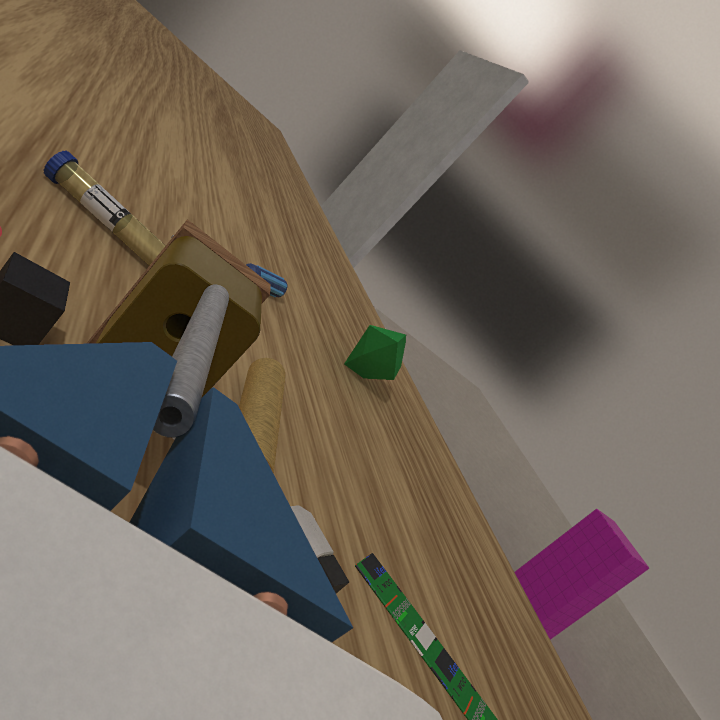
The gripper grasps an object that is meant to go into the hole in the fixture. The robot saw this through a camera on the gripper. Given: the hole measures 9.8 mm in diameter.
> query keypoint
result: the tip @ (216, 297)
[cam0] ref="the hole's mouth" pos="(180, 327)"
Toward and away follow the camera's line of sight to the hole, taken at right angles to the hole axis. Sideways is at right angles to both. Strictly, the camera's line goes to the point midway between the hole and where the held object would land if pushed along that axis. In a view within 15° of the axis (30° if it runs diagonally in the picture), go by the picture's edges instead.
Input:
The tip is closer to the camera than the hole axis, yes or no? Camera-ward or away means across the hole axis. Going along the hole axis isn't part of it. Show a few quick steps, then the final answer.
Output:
Tip at (216, 297), hole at (180, 327)
Gap along the axis ≈ 3.1 mm
Pushed straight in, it lands at (216, 293)
Its miss has a component of 42.5 px closer to the camera
Scale that way ≈ 2.67 px/mm
Offset = 42.5 / 2.67 = 15.9 mm
Final answer: yes
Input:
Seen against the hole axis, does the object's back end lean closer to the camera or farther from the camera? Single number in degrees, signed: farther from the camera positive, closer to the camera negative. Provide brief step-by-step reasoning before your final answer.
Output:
If it were straight, the object would be seen about 23° from end-on
It's seen about 14° from end-on
Its back end leans 23 - 14 = 9° closer to the camera, so its tip points farther from the camera
Final answer: -9
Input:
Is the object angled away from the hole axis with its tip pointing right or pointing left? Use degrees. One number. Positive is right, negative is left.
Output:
+2
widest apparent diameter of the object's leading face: 27 px
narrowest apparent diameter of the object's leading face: 25 px
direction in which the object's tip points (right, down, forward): [-0.14, -0.32, 0.94]
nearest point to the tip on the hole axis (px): (179, 331)
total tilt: 10°
